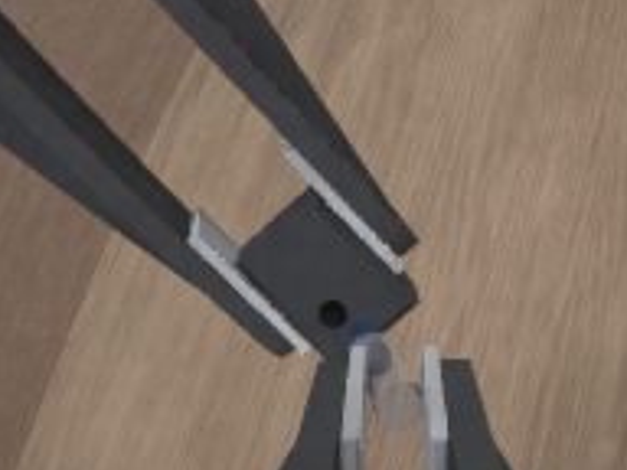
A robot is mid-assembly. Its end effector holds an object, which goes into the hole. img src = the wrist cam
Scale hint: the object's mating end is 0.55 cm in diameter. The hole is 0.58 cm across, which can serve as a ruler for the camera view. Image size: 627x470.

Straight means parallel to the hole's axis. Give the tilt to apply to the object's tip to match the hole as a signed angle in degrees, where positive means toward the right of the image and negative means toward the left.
+7°
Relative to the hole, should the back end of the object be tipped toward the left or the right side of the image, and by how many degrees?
Toward the left side, 7 degrees
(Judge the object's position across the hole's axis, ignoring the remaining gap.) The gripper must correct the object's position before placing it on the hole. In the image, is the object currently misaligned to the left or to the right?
To the right
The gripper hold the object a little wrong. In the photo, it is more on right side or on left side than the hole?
Right side
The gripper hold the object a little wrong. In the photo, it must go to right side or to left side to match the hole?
Left side
